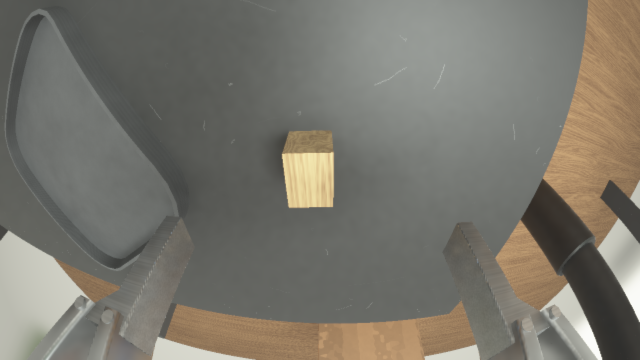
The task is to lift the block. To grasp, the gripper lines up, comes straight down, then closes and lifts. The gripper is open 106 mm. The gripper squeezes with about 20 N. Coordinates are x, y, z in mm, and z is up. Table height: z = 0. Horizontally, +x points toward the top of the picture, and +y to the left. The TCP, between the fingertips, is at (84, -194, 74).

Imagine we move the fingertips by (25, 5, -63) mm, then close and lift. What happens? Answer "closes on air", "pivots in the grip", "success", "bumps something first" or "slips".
closes on air

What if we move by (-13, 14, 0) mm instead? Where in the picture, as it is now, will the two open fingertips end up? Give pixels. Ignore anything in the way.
(173, 250) and (410, 261)

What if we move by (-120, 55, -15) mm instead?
(192, 312) and (317, 327)
